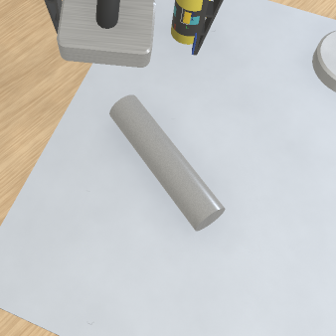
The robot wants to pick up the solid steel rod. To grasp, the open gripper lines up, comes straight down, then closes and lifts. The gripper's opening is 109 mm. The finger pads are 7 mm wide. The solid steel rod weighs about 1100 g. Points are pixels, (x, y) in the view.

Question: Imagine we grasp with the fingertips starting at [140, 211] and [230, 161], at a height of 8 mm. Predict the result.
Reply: It swings in the fingers, since they grip too far from its center of mass.
